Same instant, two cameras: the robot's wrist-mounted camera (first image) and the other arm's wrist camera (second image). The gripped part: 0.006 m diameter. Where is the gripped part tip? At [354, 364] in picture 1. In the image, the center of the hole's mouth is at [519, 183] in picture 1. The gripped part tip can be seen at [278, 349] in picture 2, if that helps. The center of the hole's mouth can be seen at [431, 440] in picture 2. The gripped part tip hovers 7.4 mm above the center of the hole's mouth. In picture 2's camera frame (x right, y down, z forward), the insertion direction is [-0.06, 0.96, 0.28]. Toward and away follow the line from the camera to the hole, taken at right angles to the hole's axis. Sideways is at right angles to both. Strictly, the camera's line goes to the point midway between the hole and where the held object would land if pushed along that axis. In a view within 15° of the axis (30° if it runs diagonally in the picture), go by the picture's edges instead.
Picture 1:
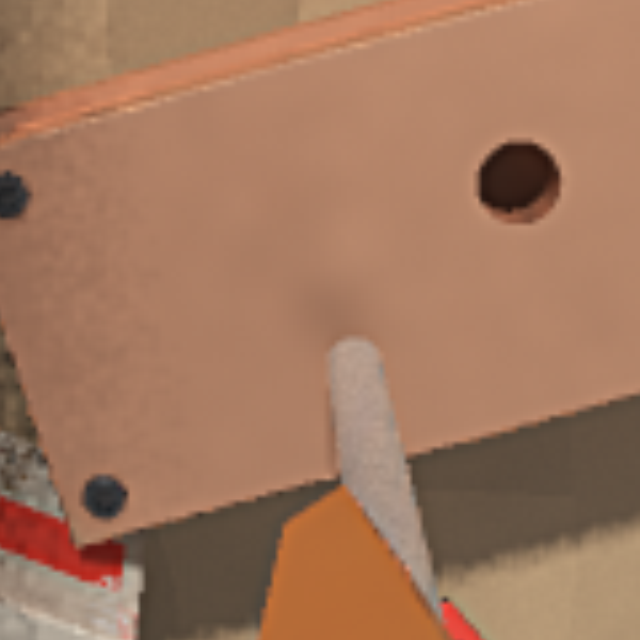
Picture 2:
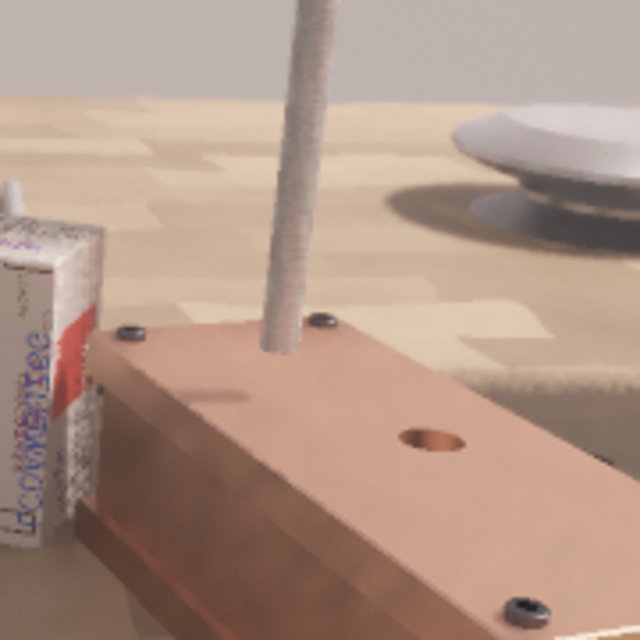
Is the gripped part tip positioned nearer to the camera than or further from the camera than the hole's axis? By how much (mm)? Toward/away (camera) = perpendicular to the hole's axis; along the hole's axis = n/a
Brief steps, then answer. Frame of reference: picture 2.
Picture 2: leading end at [278, 349], hole at [431, 440]
Picture 1: leading end at [354, 364], hole at [519, 183]
Let g be the gap along the axis, d the offset away from picture 2's camera, and s the offset to the right in picture 2
s ≈ -23.6 mm
In picture 2 it looks 10.6 mm out along the axis: 0.94 g + 0.33 d + 0.02 s = 10.6
In picture 1 it looks 3.0 mm out along the axis: 0.25 g - 0.84 d - 0.48 s = 3.0
Solving: g = 7.5 mm, d = 12.2 mm
Answer: 12.2 mm further

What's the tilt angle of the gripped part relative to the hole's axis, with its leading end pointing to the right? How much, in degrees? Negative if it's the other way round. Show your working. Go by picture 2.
Leading end at [278, 349]
50 mm back along its center line: [316, 15]
If it were straight, that would be at [310, 15]
The difference has a component of 5.4 px to the right
At about 7.01 px/mm, that's 5.4 / 7.01 = 0.8 mm
Its back end leans asin(0.8 / 50) = 1° that way, so its leading end points to the left
Answer: -1
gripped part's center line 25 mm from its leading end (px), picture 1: [366, 433]
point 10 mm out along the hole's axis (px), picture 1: [534, 200]
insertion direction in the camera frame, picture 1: [-0.02, -0.29, 0.96]
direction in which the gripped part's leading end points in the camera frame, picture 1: [0.00, -0.27, 0.96]
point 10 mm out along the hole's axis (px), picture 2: [439, 374]
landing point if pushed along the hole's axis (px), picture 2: [274, 395]
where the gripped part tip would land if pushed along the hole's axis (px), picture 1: [349, 345]

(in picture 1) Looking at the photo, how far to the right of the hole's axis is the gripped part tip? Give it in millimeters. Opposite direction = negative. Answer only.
-25.3

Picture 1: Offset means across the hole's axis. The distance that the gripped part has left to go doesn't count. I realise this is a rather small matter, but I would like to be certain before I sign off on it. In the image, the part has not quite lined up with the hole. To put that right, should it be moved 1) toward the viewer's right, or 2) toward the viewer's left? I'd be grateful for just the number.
1
